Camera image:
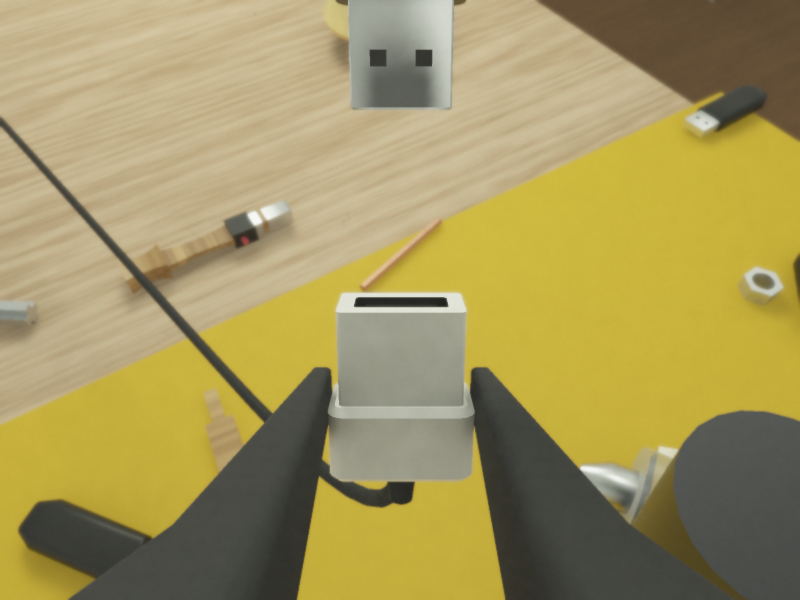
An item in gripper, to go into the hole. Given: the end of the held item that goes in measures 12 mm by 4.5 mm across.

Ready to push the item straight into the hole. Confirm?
Yes. It's lined up and straight, so push it straight in.
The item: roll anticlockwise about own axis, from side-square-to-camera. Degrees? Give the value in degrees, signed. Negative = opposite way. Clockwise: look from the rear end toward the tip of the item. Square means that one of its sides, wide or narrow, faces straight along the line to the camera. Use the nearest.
0
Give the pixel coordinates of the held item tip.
(401, 110)
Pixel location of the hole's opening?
(401, 302)
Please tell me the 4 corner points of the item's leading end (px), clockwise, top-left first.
(350, 109), (451, 109), (449, 110), (352, 110)
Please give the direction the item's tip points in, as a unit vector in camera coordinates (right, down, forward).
[0.00, 0.96, 0.29]
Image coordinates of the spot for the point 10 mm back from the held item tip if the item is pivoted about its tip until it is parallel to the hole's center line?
(401, 20)
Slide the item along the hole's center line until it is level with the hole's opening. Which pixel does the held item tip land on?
(401, 302)
